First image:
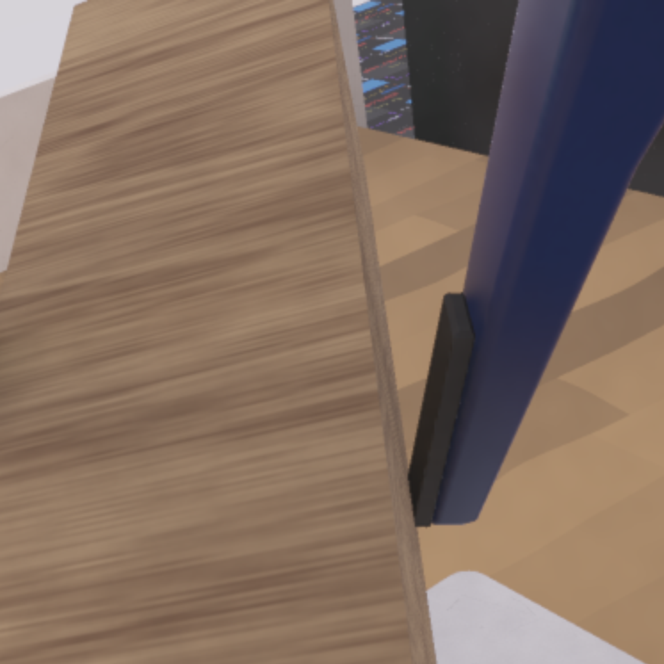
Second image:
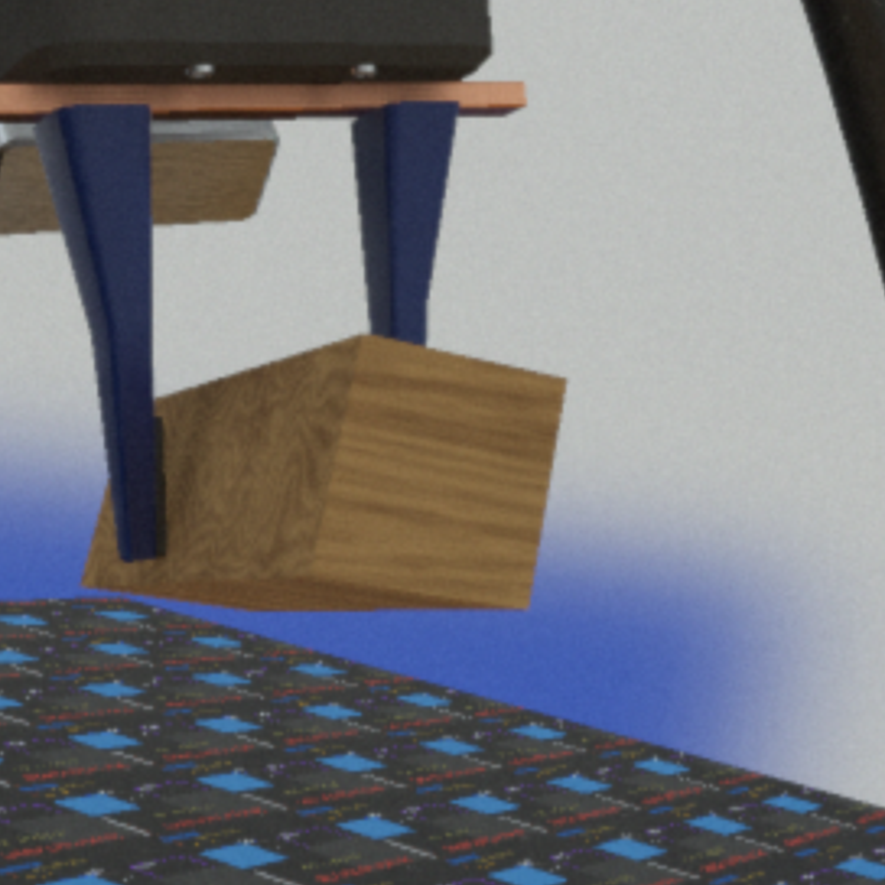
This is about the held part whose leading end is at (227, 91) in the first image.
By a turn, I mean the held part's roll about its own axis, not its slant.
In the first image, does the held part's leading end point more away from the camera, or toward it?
away
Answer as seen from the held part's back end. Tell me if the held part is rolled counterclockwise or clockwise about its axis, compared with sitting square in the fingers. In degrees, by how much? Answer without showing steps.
counterclockwise, 17°
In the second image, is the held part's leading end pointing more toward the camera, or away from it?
toward
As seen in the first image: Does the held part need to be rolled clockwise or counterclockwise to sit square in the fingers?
clockwise
